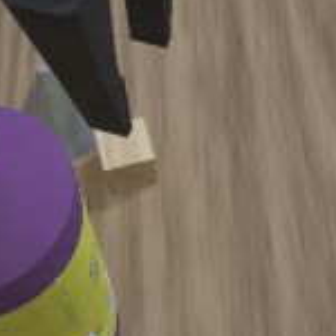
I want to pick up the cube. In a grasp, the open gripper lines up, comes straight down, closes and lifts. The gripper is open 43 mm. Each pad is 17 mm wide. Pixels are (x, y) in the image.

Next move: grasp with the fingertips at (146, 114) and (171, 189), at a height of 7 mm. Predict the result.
It's held firmly, and lifts cleanly.
